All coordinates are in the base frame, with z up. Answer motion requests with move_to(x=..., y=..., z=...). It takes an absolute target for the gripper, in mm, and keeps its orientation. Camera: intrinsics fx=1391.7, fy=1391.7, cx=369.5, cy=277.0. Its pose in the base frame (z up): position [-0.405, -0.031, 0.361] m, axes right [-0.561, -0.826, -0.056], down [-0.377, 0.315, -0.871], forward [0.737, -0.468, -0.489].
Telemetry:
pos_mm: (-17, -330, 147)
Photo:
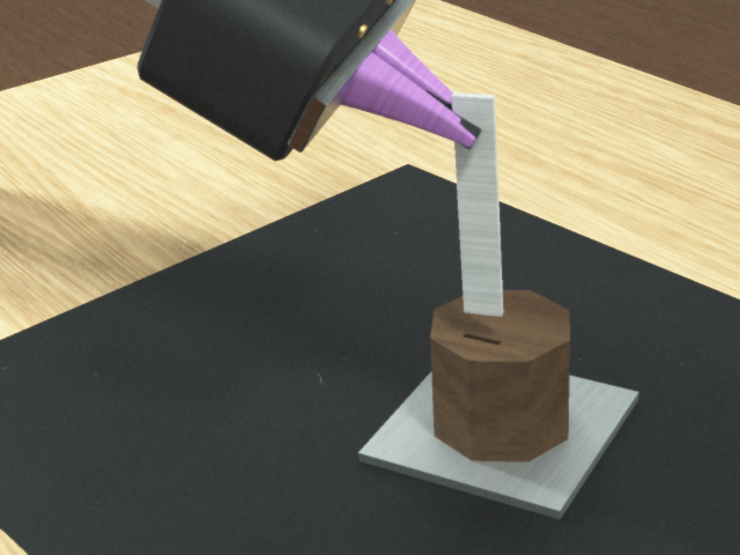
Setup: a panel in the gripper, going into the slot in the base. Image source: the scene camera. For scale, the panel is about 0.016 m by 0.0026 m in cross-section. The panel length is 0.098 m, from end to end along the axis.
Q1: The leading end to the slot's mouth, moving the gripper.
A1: move_to(x=-17, y=-329, z=135)
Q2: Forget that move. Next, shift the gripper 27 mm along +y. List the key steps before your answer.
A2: Now at (-17, -330, 147)
Move by (0, 27, 0)
x: -17 + 0 = -17
y: -330 + 27 = -303
z: 147 + 0 = 147
So: move_to(x=-17, y=-303, z=147)
